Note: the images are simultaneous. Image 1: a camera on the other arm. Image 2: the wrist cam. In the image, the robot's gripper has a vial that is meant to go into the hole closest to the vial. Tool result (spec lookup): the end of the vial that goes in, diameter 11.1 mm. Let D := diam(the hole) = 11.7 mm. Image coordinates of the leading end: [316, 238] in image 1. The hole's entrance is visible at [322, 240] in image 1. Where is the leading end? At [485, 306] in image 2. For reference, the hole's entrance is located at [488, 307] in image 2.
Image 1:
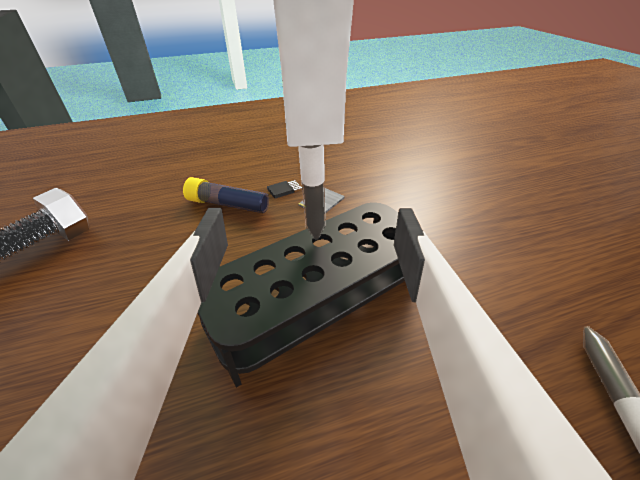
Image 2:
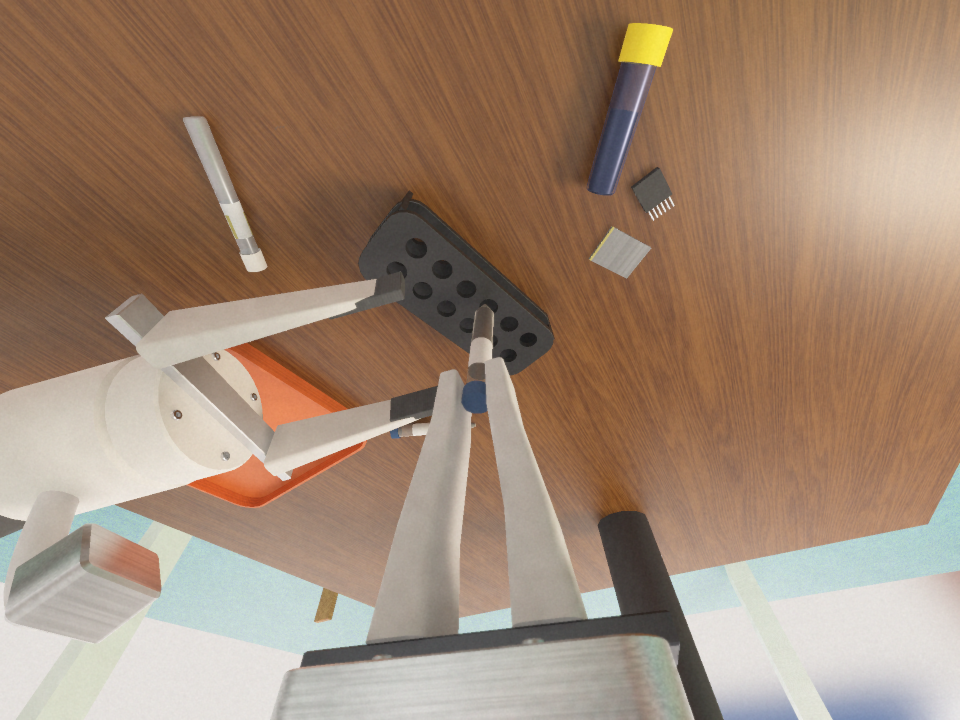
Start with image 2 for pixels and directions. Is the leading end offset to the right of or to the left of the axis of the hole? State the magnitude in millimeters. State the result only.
2.1 mm left
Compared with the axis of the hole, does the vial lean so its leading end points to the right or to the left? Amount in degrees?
4° right
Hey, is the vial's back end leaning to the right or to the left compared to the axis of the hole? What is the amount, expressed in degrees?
4° left
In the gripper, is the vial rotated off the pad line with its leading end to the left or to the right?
Right
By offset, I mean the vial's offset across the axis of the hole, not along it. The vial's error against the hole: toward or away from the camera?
Toward
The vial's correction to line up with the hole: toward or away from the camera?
Away
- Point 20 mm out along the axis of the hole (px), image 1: [321, 212]
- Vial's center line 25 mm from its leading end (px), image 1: [314, 203]
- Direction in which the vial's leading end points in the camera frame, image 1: [0.03, 0.70, 0.71]
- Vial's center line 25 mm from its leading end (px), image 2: [483, 329]
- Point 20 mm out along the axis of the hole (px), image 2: [489, 325]
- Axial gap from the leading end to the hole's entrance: 3.2 mm
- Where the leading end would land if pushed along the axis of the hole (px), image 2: [484, 303]
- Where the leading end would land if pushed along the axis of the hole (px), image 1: [316, 242]
